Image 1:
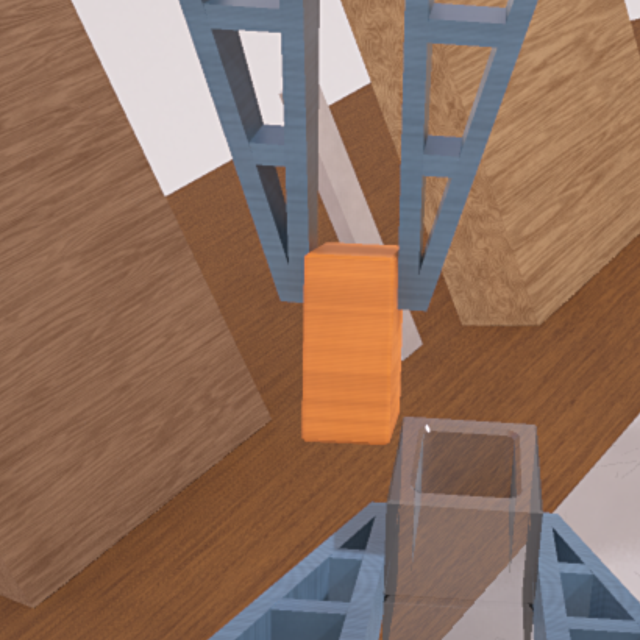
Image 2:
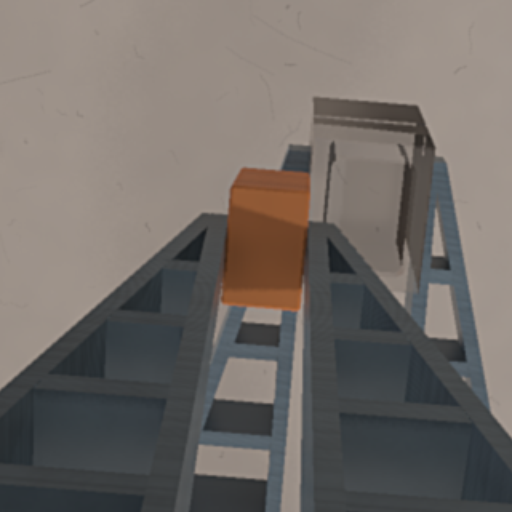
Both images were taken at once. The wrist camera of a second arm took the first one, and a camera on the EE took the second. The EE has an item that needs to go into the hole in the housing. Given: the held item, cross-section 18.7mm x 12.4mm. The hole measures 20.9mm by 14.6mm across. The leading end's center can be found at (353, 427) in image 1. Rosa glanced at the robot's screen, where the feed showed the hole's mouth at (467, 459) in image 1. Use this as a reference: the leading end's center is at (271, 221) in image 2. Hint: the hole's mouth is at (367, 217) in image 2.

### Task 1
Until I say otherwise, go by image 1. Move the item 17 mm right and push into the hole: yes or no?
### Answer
No. Swing the item's back end 11 deg toward the camera, pivoting on its leading end. Then make that move, and guide it straight in.

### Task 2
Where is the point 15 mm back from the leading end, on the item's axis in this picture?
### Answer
(355, 328)

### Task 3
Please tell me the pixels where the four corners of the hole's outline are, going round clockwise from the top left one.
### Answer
(423, 426), (515, 432), (517, 496), (414, 489)

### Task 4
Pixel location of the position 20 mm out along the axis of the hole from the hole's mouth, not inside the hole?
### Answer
(475, 335)

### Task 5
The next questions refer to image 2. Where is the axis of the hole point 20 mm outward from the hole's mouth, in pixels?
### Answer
(373, 258)

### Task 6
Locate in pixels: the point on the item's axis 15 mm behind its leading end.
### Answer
(268, 236)

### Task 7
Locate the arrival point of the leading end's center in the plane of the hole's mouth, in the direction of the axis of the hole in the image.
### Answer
(271, 213)

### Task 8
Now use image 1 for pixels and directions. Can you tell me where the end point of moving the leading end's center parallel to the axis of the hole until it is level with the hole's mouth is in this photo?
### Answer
(352, 454)

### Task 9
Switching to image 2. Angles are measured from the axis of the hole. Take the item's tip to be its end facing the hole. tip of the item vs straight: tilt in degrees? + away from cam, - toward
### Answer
+11°

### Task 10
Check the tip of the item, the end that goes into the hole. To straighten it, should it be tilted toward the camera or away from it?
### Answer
Toward the camera
